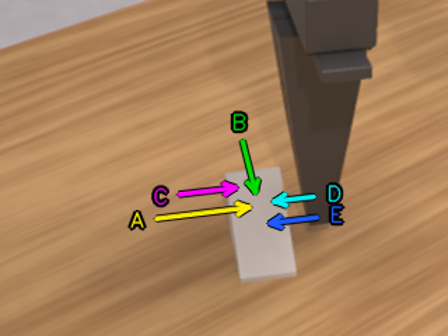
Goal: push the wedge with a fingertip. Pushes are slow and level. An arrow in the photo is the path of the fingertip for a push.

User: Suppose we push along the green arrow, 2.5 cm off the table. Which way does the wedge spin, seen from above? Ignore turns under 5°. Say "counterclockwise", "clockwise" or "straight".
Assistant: straight
